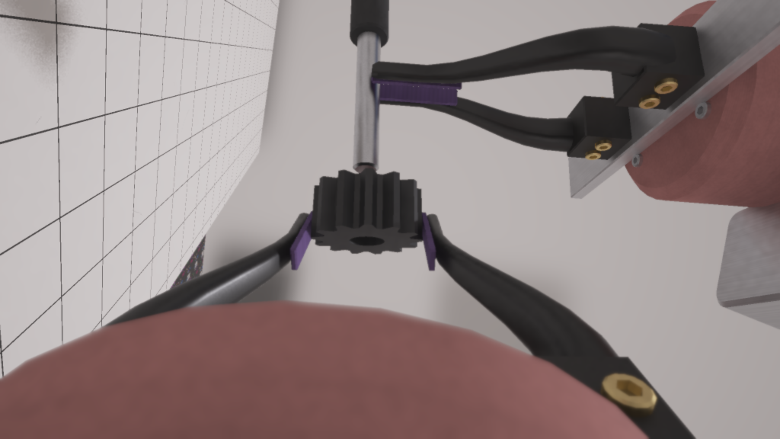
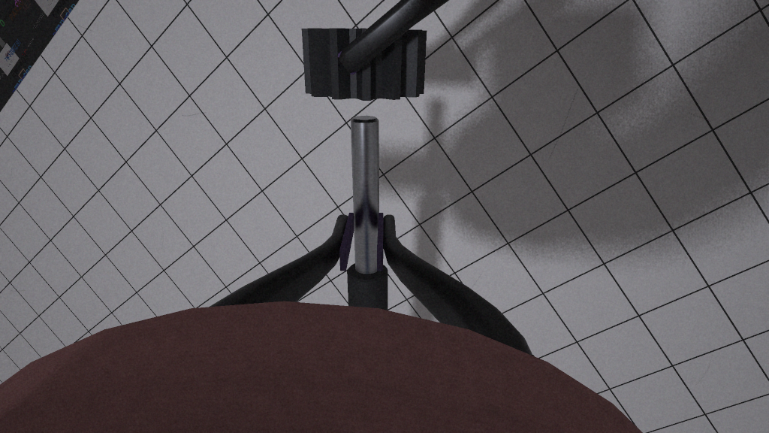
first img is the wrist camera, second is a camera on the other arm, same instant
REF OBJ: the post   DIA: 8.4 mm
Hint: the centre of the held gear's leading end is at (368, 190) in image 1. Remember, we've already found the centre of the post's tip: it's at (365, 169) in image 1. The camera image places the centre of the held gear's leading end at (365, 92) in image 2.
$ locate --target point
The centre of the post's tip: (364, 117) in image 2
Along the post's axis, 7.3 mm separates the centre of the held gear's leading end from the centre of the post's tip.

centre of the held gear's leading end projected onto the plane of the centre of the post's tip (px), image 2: (365, 118)
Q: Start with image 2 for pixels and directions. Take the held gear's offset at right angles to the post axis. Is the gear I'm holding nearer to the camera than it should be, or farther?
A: It's nearer than it should be.
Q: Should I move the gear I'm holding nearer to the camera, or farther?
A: I should move it farther.
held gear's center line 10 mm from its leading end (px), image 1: (367, 220)
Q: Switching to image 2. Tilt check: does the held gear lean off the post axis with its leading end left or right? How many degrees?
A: 0.6° left
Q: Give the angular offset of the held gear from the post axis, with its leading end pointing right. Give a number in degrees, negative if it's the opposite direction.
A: -0.6
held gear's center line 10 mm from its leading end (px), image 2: (364, 55)
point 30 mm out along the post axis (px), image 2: (362, 4)
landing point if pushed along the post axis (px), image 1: (368, 169)
